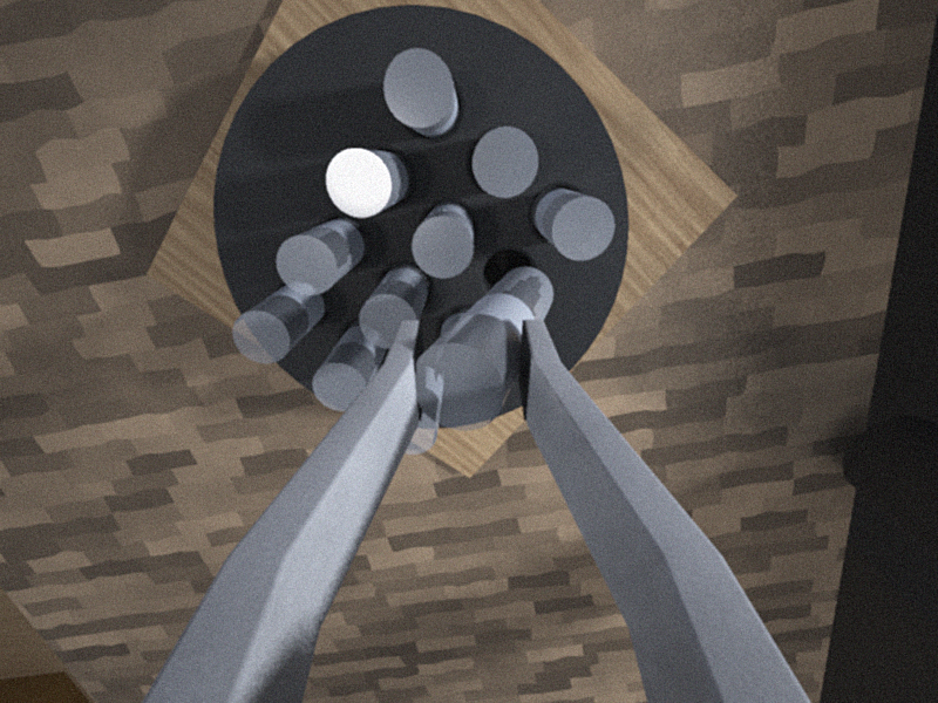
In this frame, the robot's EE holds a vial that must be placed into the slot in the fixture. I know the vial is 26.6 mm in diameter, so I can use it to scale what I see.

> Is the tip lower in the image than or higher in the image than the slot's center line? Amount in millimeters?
1.3 mm higher
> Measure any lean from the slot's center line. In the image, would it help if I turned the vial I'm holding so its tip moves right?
No
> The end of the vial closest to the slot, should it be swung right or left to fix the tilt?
It should be swung left.
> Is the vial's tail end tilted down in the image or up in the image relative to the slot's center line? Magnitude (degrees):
1 degree up
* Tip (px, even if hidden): (525, 293)
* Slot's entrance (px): (508, 275)
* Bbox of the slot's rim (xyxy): [482, 249, 534, 300]
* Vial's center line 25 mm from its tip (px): (516, 307)
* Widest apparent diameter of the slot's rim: 52 px
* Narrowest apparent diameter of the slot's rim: 50 px
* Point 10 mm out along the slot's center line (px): (509, 279)
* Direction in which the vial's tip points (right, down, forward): [0.29, -0.35, 0.89]
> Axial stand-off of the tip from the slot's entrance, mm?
Can't tell exactly when looking along the axis: roughly 19 to 47 mm. A side view would help.
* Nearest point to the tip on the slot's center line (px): (515, 296)
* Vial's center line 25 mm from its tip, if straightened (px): (532, 308)
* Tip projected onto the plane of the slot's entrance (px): (517, 273)
